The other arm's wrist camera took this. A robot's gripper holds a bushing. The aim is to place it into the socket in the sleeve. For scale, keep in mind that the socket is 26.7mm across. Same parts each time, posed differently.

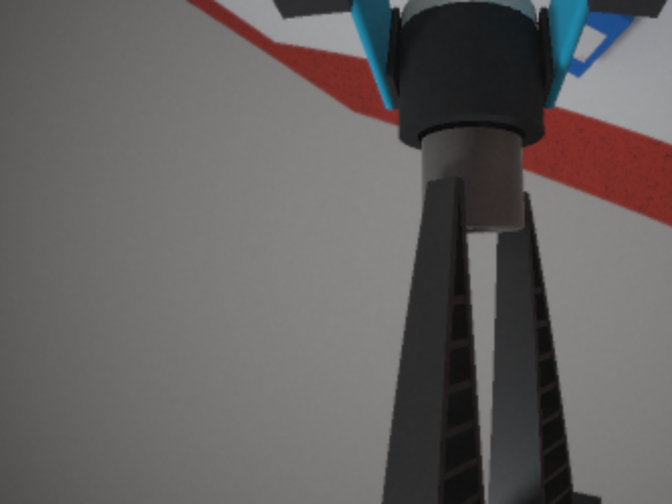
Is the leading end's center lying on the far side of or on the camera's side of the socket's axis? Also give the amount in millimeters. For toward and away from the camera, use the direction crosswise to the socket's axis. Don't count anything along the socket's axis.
0.0 mm
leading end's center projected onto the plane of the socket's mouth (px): [471, 137]
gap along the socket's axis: 1.2 mm

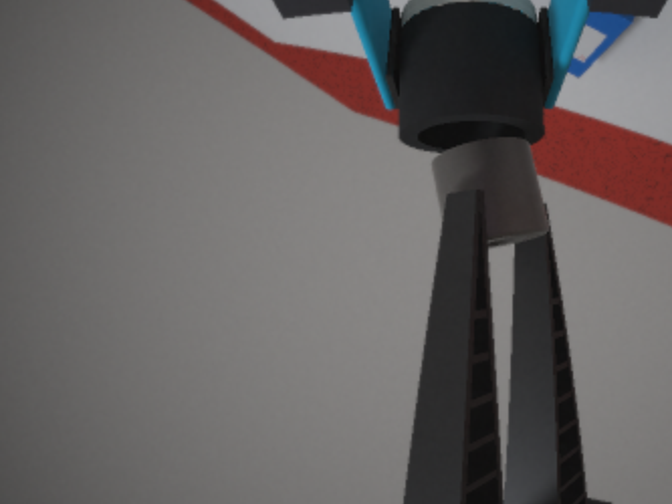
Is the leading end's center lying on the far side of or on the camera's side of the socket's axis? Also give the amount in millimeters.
0.1 mm to the far side
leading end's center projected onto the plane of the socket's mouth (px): [480, 137]
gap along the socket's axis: 4.7 mm
